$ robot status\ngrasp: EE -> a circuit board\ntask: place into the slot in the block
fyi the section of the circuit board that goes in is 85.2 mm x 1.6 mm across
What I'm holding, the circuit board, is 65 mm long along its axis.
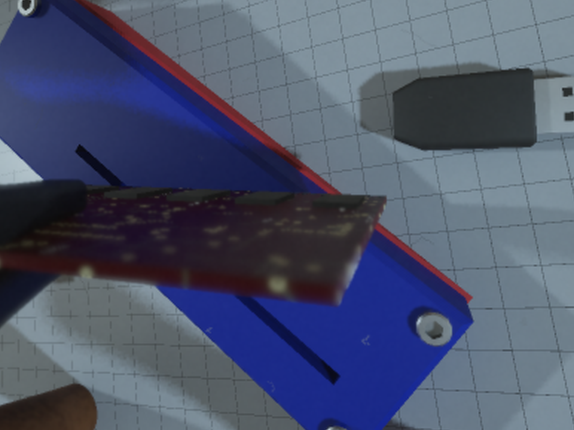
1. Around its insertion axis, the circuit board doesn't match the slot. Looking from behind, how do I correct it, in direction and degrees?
Clockwise by 35.6°
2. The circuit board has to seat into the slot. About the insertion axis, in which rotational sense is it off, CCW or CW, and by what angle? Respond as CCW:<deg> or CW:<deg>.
CCW:35.6
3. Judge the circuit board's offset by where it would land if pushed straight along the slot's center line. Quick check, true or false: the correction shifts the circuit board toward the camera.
False
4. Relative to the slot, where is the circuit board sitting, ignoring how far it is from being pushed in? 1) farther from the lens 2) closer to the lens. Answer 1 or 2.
2
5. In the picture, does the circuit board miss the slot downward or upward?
It misses upward in the picture.
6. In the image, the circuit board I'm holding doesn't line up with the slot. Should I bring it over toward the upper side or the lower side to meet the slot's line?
lower
